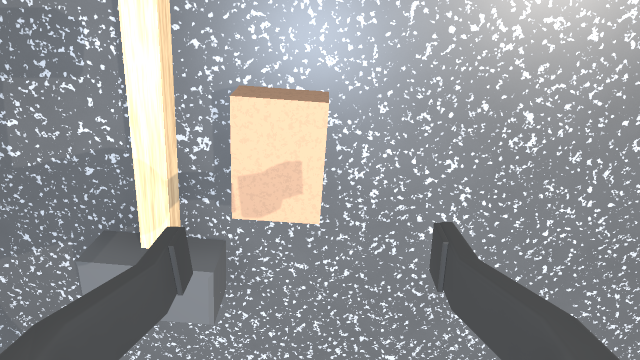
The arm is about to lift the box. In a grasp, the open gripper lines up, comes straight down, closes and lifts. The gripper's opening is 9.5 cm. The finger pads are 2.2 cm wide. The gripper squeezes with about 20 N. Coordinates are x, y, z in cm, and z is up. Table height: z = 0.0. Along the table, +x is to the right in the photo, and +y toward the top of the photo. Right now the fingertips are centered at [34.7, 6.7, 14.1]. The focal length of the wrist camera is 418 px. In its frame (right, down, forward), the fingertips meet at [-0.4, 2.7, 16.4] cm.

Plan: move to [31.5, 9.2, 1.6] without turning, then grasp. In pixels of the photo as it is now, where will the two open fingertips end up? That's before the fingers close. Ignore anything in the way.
[191, 108] and [339, 105]

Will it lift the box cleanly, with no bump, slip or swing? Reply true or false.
true

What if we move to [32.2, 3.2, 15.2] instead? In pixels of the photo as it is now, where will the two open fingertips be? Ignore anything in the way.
[130, 337] and [365, 334]
